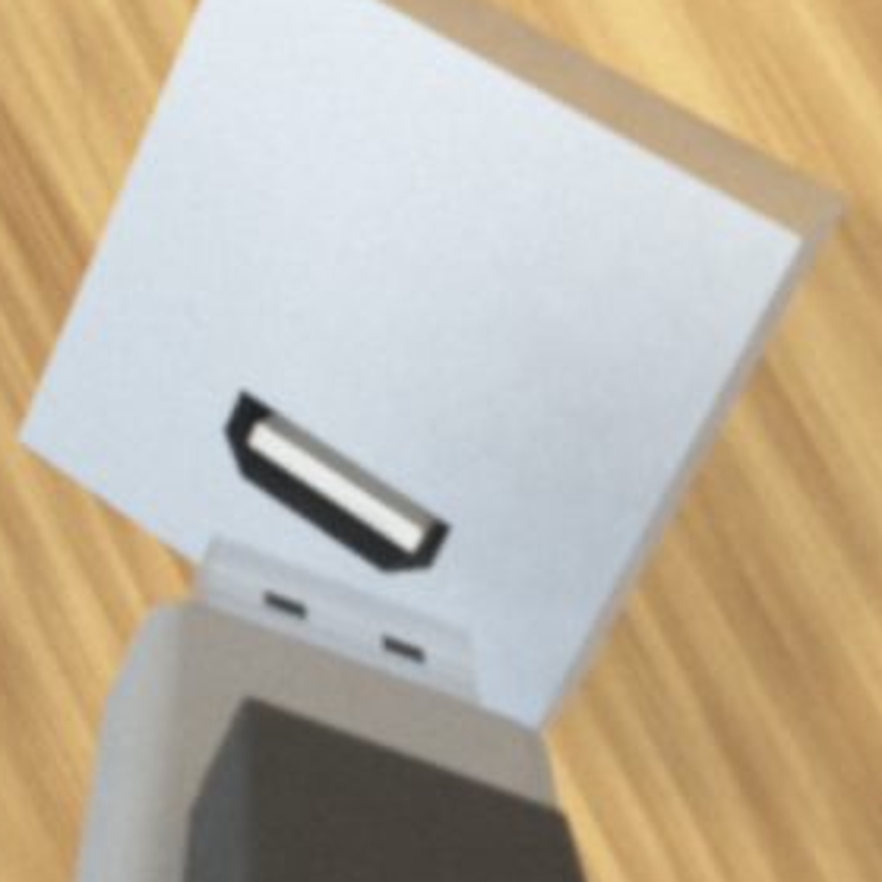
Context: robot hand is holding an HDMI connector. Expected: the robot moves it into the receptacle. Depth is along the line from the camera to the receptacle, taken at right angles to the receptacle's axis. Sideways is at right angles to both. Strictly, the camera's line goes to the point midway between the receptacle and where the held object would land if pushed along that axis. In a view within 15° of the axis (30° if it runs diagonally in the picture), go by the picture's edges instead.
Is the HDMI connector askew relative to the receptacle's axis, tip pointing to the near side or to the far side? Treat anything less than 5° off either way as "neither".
far side
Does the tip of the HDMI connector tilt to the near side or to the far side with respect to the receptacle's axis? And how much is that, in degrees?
far side, 12°
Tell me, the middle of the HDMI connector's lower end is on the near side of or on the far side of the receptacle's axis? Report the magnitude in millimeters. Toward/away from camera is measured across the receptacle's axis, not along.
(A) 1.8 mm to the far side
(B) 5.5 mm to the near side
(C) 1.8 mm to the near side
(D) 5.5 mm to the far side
C
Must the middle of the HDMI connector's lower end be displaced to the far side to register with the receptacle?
yes
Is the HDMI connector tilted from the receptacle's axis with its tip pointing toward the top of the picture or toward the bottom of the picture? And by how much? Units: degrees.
up, 24°
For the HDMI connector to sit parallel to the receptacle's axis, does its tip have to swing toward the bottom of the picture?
yes
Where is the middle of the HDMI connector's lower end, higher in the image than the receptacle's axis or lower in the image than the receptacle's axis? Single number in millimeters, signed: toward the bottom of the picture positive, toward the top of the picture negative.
5.0
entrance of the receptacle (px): (328, 490)
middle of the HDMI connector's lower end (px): (325, 615)
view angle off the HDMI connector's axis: 33°
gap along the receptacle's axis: 10.5 mm
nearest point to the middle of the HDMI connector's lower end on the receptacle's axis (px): (242, 552)
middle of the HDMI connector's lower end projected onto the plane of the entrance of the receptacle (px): (405, 546)
